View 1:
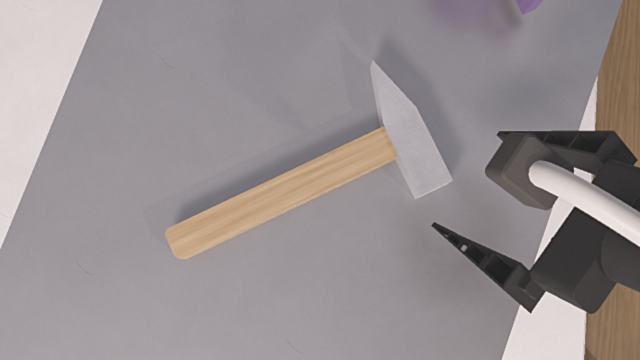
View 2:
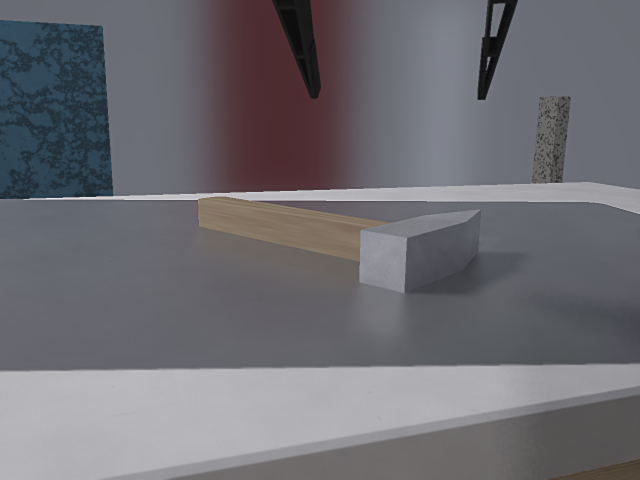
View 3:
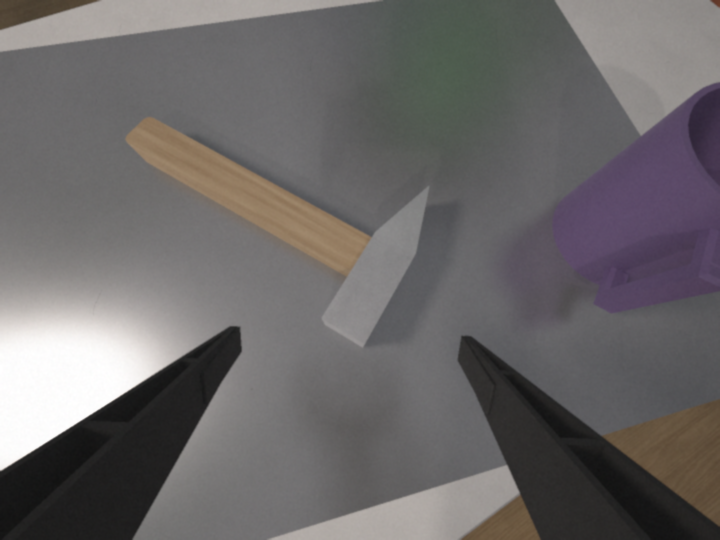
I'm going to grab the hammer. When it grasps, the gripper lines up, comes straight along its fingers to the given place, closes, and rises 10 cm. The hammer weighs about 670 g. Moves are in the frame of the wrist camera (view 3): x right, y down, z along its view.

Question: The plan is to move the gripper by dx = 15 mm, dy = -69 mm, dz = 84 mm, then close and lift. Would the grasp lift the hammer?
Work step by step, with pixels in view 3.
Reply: Open fingertips: (318, 196) and (439, 202)
Their height above the table: 42 mm
Way in: clear.
Between the pads: nothing. They close 12 mm short of it.
Answer: No.

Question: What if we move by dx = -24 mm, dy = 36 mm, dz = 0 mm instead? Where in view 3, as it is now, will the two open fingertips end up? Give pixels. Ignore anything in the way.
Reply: (171, 442) and (389, 450)

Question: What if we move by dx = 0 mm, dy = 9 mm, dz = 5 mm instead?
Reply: (246, 360) and (454, 369)

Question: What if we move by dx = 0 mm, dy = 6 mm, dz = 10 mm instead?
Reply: (251, 348) and (450, 356)

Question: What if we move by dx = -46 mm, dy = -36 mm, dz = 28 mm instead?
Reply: (159, 241) and (332, 249)
